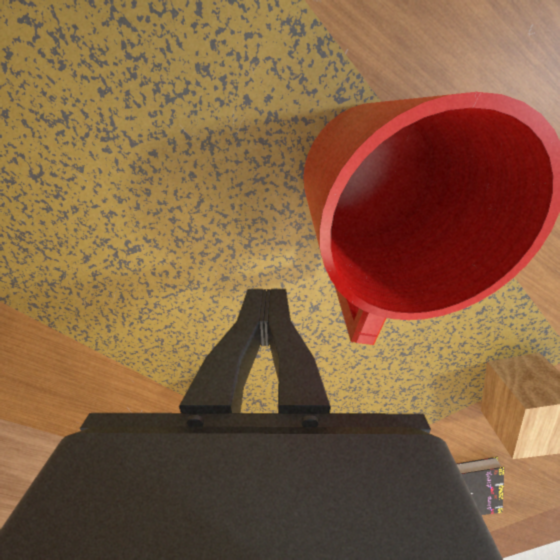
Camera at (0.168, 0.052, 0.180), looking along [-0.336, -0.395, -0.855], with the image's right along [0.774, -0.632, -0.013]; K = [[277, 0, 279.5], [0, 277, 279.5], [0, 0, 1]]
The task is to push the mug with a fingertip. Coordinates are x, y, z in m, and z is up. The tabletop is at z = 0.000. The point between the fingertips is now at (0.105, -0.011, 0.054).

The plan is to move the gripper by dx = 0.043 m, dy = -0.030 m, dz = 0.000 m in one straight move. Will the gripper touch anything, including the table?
Yes

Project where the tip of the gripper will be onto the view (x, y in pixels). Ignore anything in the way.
(363, 295)

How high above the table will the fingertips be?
0.054 m

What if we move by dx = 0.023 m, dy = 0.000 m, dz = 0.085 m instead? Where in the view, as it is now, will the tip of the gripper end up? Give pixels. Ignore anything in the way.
(316, 445)

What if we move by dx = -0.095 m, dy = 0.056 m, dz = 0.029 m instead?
(46, 361)
